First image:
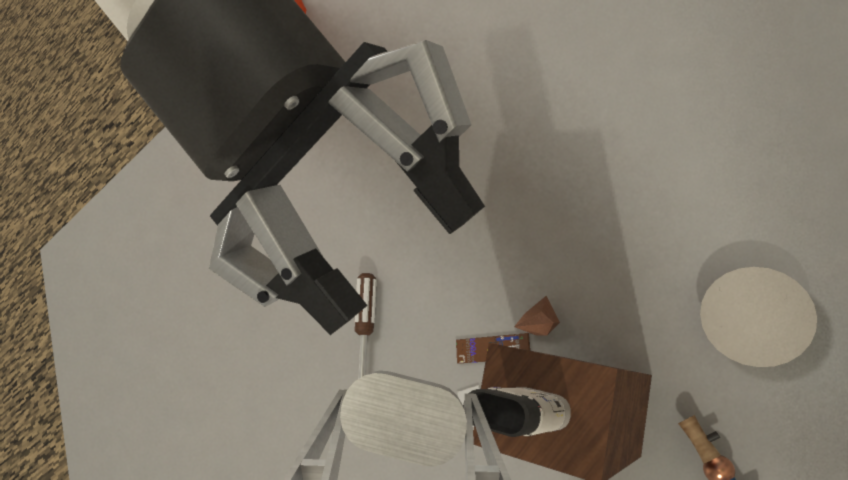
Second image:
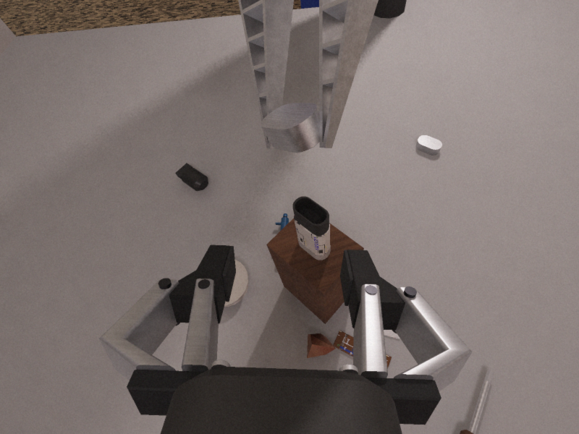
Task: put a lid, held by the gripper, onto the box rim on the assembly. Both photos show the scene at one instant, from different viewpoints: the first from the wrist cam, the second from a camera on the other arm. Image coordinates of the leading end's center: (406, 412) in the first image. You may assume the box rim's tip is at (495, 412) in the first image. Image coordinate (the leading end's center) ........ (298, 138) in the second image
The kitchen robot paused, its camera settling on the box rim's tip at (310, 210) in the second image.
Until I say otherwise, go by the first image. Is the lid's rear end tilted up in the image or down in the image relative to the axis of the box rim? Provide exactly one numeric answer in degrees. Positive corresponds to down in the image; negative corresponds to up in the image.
+7
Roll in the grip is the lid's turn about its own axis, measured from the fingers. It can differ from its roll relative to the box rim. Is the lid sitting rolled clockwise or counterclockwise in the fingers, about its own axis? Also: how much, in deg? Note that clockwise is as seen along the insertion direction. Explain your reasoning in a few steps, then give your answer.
Across its leading end, its midline runs from (349, 398) to (463, 427)
Square in the fingers, that would run from (348, 410) to (464, 414)
So it's rolled about 12° clockwise
Answer: Clockwise, 12°
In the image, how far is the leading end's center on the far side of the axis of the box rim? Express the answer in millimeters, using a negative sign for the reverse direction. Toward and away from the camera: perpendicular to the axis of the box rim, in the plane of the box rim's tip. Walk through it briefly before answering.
The first image: leading end at (406, 412), box rim at (495, 412)
The second image: leading end at (298, 138), box rim at (310, 210)
Let g be the gap along the axis, d the offset away from the first image's camera, and s the offset downward in the first image
s ≈ -2.1 mm
In the first image it looks 24.3 mm out along the axis: 0.37 g + 0.93 d + 0.01 s = 24.3
In the second image it looks 34.5 mm out along the axis: 0.52 g - 0.41 d + 0.75 s = 34.5
Solving: g = 68.5 mm, d = -1.1 mm
Answer: -1.1
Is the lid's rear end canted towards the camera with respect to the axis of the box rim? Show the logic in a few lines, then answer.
Leading end at (406, 412)
10 mm back along its center line: (403, 417)
If it were straight, that would be at (386, 414)
The difference has a component of 14.5 px towards the camera
At about 3.28 px/mm, that's 14.5 / 3.28 = 4.4 mm
Its rear end leans asin(4.4 / 10) = 26° that way, so its leading end points away from the camera
Answer: Yes
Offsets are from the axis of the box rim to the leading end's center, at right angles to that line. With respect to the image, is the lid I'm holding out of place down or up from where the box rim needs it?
up
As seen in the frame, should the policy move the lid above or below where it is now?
Below
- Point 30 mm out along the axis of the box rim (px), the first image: (461, 415)
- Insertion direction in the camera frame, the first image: [0.48, 0.23, 0.85]
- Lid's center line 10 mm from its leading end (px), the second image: (289, 119)
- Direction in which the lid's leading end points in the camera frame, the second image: [0.44, 0.69, 0.58]
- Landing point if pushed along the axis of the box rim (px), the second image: (307, 212)
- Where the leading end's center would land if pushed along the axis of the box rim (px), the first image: (497, 406)
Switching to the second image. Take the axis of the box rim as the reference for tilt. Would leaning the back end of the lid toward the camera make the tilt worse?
No
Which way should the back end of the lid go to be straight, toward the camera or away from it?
Toward the camera, by 20°.
